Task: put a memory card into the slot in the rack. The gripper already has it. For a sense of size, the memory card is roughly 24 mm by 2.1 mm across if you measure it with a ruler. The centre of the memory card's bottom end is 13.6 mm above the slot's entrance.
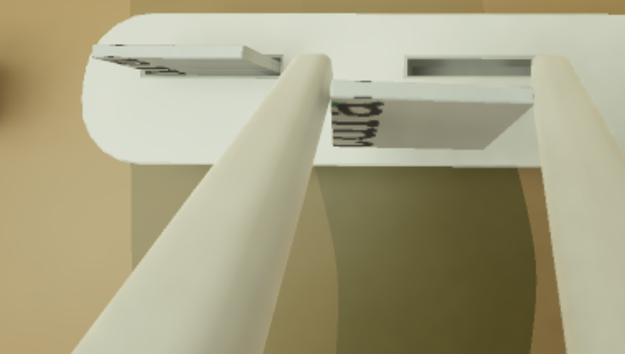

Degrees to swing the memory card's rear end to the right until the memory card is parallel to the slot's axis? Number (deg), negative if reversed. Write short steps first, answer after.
Leading end at [409, 142]
30 mm back along its center line: [433, 95]
If it were straight, that would be at [389, 139]
The difference has a component of 43.0 px to the right
At about 8.48 px/mm, that's 43.0 / 8.48 = 5.1 mm
Its rear end leans asin(5.1 / 30) = 10° that way, so its leading end points to the left
So: -10
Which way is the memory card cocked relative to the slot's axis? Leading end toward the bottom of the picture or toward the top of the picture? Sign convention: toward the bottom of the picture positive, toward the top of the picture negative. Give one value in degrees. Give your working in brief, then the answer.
Leading end at [409, 142]
30 mm back along its center line: [433, 95]
If it were straight, that would be at [389, 139]
The difference has a component of 43.8 px toward the top of the picture
At about 8.57 px/mm, that's 43.8 / 8.57 = 5.1 mm
Its rear end leans asin(5.1 / 30) = 10° that way, so its leading end points toward the bottom of the picture
So: 10
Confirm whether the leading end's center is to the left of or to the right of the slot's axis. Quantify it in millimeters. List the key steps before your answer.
Leading end at [409, 142], slot at [475, 67]
Gap along the axis ≈ 13.6 mm
Pushed straight in, it lands at [415, 142]
Its miss has a component of 60.3 px to the left
Scale that way ≈ 5.5 px/mm
Offset = 60.3 / 5.5 = 11.0 mm
So: 11.0 mm left
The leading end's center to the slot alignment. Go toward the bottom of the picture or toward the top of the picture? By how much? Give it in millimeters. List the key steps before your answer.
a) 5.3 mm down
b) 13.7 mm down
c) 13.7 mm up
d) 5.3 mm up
Leading end at [409, 142], slot at [475, 67]
Gap along the axis ≈ 13.6 mm
Pushed straight in, it lands at [415, 142]
Its miss has a component of 75.5 px toward the bottom of the picture
Scale that way ≈ 5.53 px/mm
Offset = 75.5 / 5.53 = 13.7 mm
So: c
